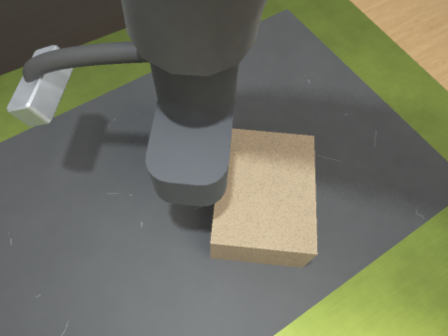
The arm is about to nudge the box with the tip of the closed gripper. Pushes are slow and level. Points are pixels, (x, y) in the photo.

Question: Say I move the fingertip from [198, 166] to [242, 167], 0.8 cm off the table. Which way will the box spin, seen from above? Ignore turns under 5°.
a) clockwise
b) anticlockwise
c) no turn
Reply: a
